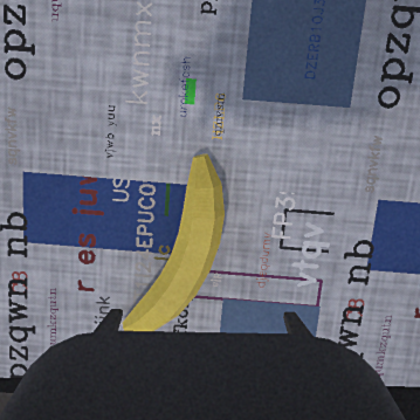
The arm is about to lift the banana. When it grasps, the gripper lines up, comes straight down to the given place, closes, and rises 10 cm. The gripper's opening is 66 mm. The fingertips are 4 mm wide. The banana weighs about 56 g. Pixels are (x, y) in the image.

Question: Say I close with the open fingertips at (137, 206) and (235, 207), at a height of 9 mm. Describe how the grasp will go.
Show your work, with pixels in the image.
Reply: Way in: clear.
The fingers overlap it by 15 mm from their tips.
Width at the pads: 26 mm
Once gripped, the pads press on it about 5° from head-on.
Weight: about 56 g
Center of mass: (183, 259), 37 mm horizontally from the middle of where it's gripped
The pads can hold that.
Answer: It's held firmly, and lifts cleanly.
